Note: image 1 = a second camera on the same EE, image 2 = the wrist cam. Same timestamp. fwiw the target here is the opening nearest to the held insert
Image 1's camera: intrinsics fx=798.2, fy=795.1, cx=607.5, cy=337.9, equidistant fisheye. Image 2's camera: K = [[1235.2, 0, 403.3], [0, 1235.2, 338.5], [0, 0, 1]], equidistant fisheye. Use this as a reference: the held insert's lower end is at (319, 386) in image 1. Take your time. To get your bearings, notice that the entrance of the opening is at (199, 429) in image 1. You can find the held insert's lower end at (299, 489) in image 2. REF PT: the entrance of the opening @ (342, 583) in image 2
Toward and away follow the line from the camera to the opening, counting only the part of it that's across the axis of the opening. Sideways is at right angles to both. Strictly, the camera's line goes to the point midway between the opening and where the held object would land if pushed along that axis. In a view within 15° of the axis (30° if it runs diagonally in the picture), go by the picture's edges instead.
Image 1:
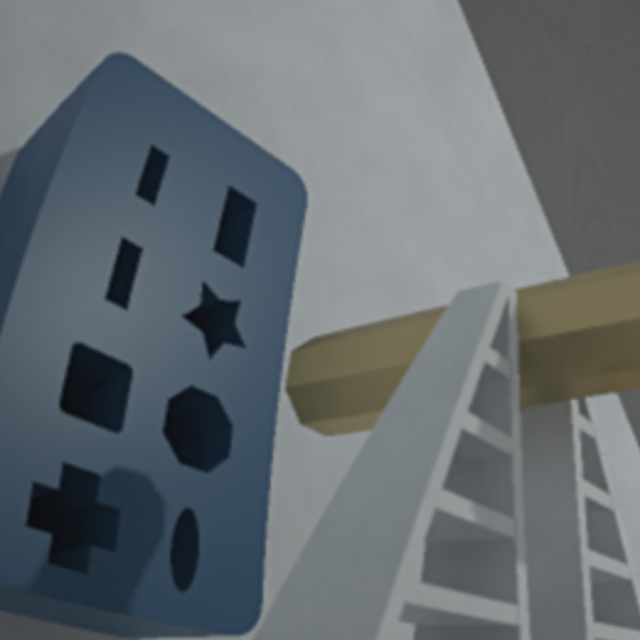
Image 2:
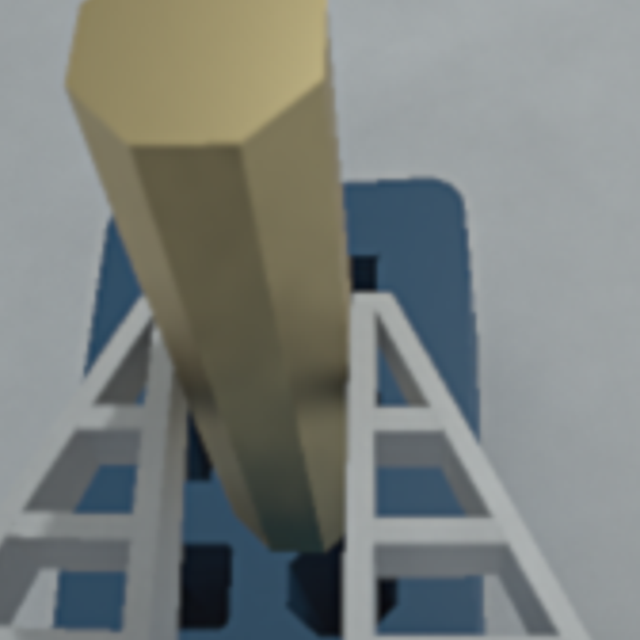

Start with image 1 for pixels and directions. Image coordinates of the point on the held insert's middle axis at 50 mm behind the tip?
(547, 342)
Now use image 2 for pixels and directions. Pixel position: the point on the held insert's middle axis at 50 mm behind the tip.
(262, 332)
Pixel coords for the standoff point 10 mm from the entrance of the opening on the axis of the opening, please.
(334, 564)
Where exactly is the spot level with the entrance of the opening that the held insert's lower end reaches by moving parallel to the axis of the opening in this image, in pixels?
(342, 586)
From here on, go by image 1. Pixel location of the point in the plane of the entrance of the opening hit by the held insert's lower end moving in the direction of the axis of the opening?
(199, 431)
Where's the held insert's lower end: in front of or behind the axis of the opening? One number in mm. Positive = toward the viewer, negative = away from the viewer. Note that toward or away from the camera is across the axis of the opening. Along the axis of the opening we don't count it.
0.2
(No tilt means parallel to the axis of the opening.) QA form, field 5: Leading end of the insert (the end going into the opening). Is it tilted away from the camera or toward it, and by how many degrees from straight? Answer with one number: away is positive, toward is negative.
-2°
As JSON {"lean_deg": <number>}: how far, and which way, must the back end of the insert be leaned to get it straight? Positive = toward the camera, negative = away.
{"lean_deg": 2}
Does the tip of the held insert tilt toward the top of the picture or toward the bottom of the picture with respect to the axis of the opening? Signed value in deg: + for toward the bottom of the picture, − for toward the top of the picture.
-7
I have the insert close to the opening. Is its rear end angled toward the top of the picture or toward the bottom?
Bottom
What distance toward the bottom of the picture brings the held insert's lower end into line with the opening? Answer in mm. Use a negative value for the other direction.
-0.4
